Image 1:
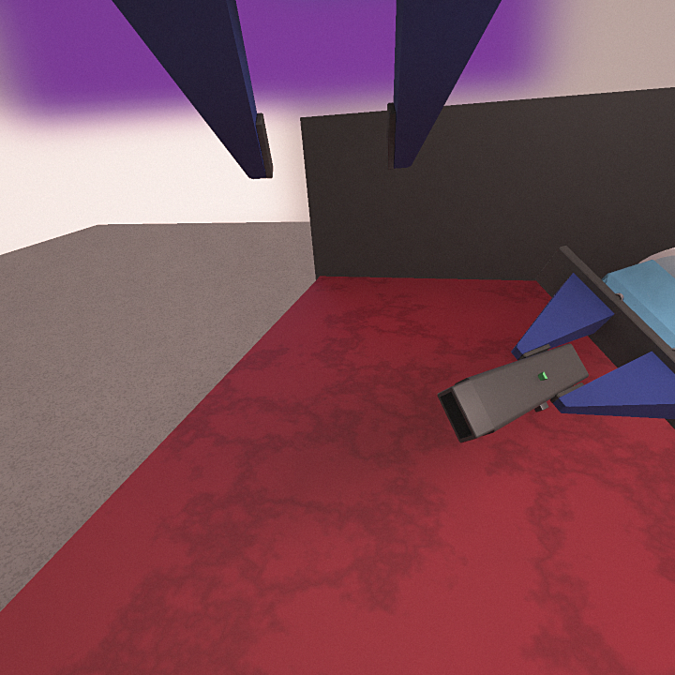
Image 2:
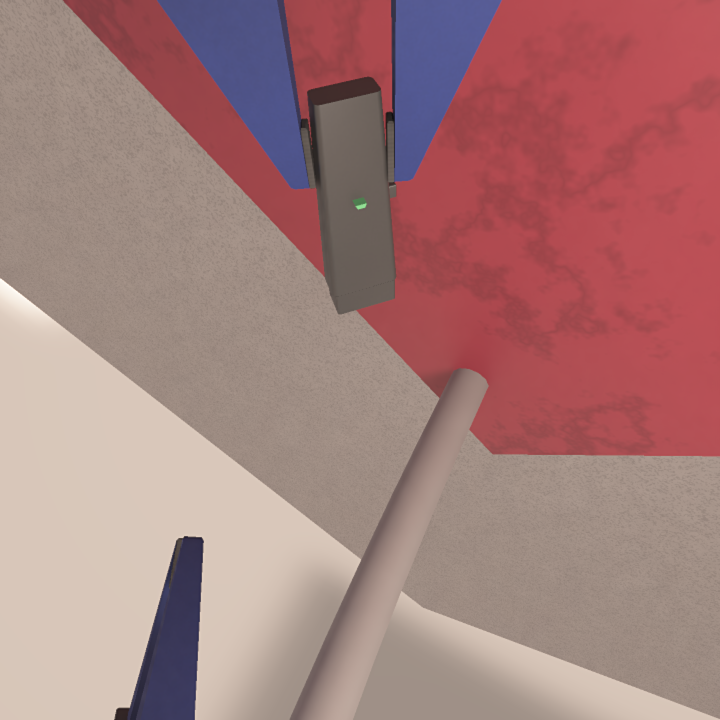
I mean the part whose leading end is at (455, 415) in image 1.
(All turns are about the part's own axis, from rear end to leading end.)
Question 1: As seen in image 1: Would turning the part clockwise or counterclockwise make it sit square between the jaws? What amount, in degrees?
Counterclockwise, 16°
